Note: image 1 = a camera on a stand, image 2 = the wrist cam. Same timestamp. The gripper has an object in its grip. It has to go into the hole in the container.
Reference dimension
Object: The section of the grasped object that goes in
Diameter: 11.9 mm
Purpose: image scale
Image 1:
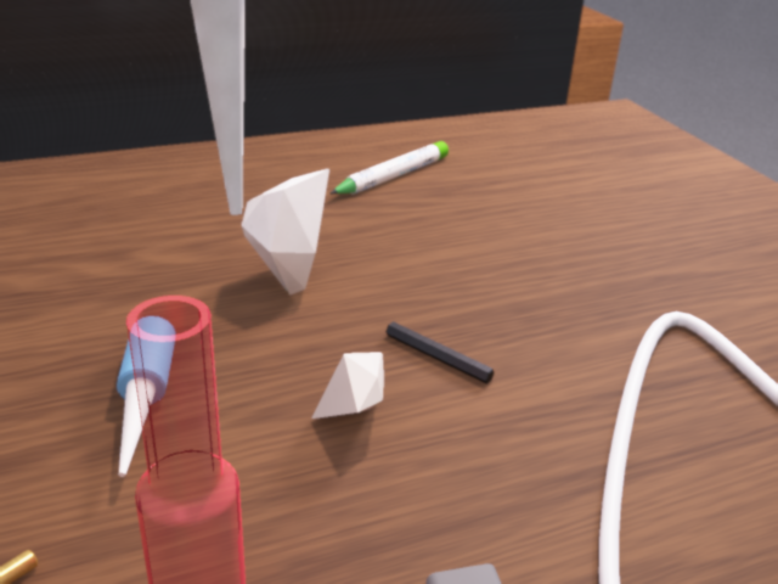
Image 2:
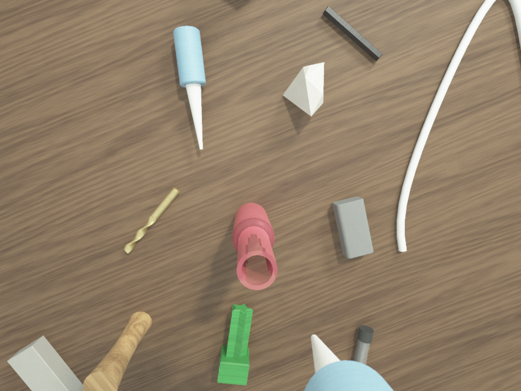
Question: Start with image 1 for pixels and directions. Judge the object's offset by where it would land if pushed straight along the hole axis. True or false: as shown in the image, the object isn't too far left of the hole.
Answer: True
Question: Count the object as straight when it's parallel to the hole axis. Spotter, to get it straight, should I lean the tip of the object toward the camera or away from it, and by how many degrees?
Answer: Away from the camera, 17°
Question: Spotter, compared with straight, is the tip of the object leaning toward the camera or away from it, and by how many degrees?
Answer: Toward the camera, 17°
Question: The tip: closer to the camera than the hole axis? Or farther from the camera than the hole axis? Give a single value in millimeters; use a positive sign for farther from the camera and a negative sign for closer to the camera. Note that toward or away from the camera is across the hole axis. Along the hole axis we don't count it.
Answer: -17.3
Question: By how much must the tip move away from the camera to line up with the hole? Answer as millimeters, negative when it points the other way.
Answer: 17.3
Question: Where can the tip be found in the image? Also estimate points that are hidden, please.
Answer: (236, 213)
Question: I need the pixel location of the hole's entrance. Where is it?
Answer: (168, 317)
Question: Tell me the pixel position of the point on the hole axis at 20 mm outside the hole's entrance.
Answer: (161, 245)
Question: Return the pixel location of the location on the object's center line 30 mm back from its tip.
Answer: (223, 63)
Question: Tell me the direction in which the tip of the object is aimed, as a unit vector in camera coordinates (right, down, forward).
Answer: [0.03, 0.96, 0.28]
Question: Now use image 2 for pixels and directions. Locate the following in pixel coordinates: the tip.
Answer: (314, 337)
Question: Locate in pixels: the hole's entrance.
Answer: (257, 270)
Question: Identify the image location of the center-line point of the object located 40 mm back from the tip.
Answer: (336, 385)
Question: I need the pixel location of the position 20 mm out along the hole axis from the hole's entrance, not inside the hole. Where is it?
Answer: (259, 287)
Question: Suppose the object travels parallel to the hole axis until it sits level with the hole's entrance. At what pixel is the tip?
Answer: (297, 295)
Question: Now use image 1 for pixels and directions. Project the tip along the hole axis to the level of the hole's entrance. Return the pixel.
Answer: (243, 353)
